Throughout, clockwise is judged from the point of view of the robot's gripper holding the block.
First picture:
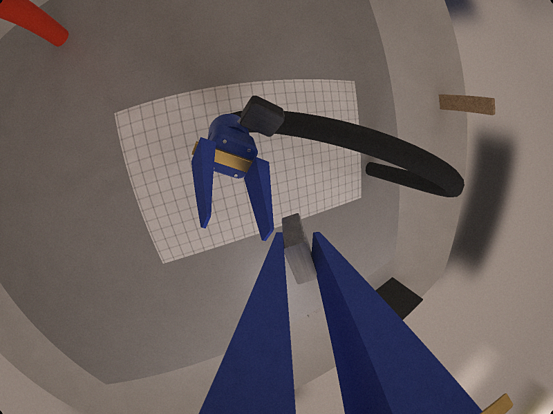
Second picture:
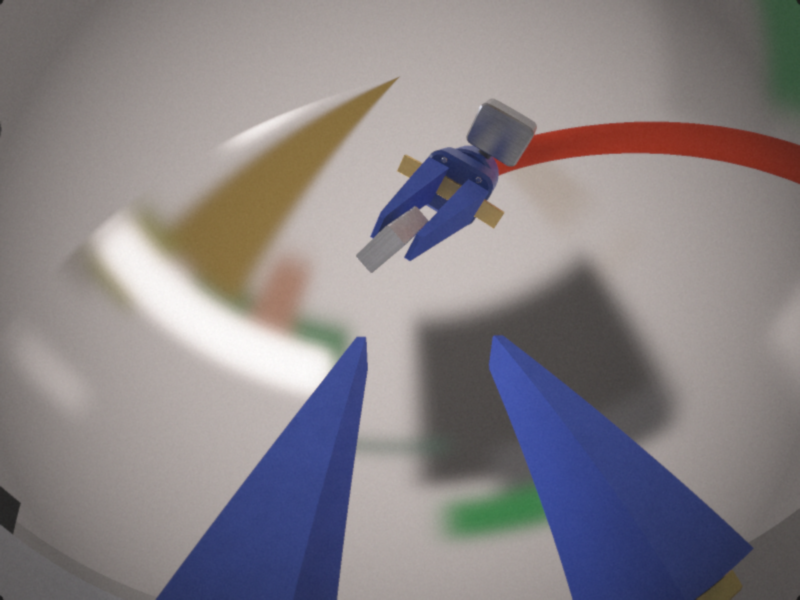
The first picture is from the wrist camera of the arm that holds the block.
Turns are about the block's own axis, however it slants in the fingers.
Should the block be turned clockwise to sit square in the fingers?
yes
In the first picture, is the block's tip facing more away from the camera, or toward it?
away
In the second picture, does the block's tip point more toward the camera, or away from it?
toward
